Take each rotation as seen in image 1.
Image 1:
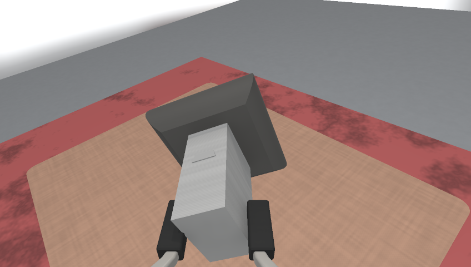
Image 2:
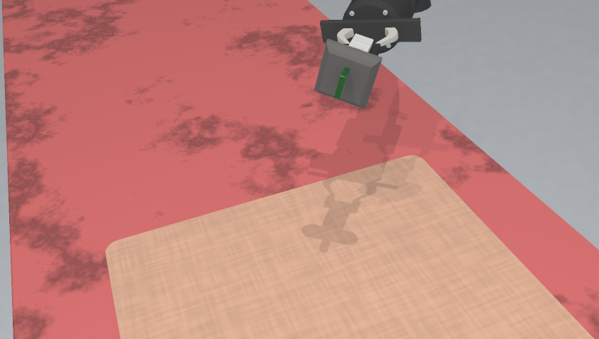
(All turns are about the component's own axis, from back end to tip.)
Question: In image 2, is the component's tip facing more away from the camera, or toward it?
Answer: Toward
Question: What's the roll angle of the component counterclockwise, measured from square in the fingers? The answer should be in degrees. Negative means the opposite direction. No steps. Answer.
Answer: +21
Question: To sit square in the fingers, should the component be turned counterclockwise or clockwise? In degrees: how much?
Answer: Clockwise, 21°
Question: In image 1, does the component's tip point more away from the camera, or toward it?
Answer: Away
